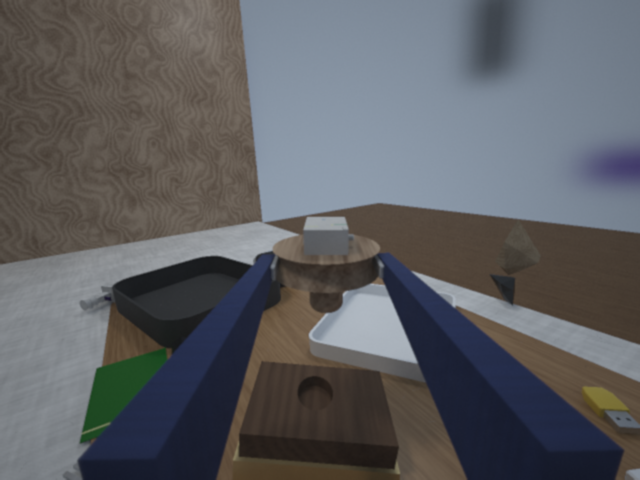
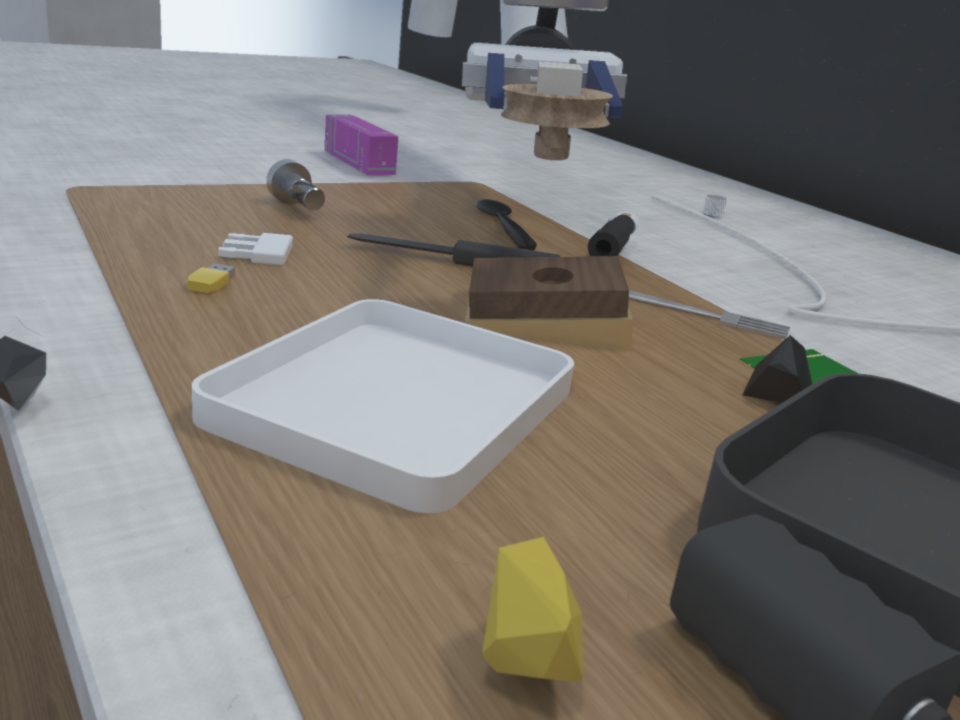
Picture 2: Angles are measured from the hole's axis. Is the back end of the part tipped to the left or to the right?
right
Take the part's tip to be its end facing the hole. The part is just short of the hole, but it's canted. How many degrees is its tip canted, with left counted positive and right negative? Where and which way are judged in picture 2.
+5°
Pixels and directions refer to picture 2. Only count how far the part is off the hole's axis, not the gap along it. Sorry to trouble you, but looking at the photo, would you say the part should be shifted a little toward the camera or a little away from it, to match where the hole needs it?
toward
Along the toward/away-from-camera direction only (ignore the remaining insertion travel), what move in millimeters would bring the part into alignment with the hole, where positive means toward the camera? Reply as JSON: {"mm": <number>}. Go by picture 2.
{"mm": 5.2}
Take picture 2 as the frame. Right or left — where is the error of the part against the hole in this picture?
Left
